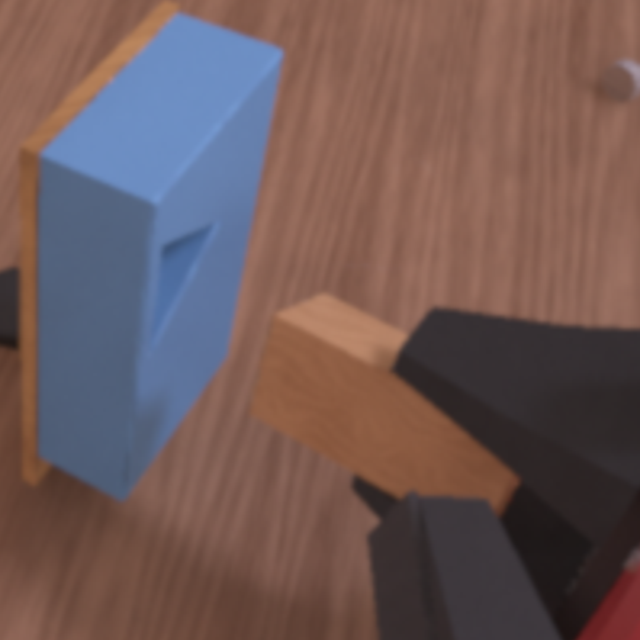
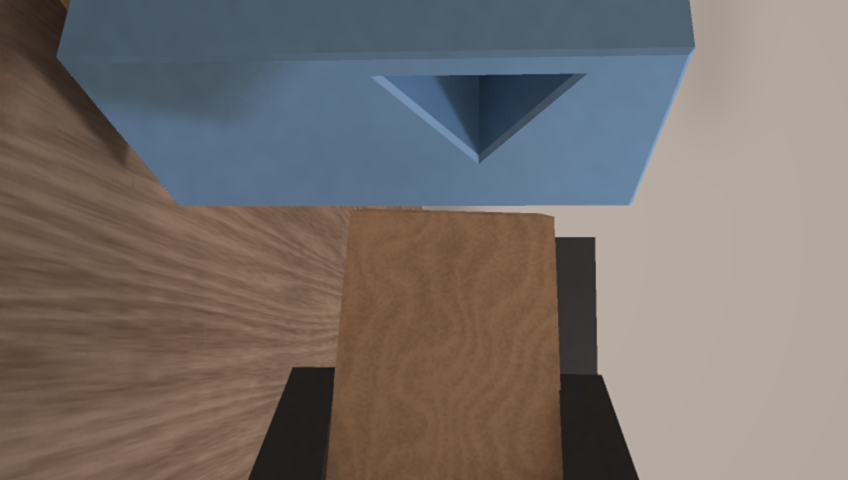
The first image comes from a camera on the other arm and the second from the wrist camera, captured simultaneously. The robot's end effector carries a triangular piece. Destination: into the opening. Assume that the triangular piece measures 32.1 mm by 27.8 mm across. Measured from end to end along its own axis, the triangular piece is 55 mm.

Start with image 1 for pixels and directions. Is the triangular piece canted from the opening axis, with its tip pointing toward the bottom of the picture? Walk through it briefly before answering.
Tip at (278, 338)
30 mm back along its center line: (407, 406)
If it were straight, that would be at (411, 399)
The difference has a component of 8.5 px toward the bottom of the picture
At about 4.86 px/mm, that's 8.5 / 4.86 = 1.7 mm
Its rear end leans asin(1.7 / 30) = 3° that way, so its tip points toward the top of the picture
=> No
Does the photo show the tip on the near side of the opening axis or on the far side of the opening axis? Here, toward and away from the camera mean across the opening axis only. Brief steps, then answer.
Image 1: tip at (278, 338), opening at (179, 275)
Image 2: tip at (451, 233), opening at (478, 108)
Let g be the gap along the axis, d the offset away from image 1's camera, and s the offset downward in image 1
s ≈ 3.7 mm
In image 1 it looks 25.0 mm out along the axis: 0.96 g + 0.27 d = 25.0
In image 2 it looks -4.4 mm across the axis (right is positive): -0.75 d - 0.66 s = -4.4
Solving: g = 25.3 mm, d = 2.6 mm
=> Far side
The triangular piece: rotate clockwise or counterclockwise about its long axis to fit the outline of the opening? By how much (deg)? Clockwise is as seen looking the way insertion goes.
Counterclockwise, 3°
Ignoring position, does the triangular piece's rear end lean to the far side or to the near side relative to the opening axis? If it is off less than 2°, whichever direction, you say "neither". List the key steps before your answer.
If it were straight, the triangular piece would be seen about 80° from end-on
It's seen about 77° from end-on
Its rear end leans 80 - 77 = 3° to the near side, so its tip points to the far side
=> Near side
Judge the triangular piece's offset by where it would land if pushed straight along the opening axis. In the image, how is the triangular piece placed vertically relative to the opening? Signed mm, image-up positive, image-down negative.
-3.7 mm
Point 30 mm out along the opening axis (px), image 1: (304, 330)
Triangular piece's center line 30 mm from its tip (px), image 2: (446, 409)
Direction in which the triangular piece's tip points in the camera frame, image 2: [0.04, -0.89, 0.45]
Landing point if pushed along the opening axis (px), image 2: (453, 105)
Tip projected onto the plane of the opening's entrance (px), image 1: (174, 291)
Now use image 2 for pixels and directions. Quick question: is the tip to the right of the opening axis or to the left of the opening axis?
Left
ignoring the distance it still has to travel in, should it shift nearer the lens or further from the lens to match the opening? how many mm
further from the lens, 1.0 mm
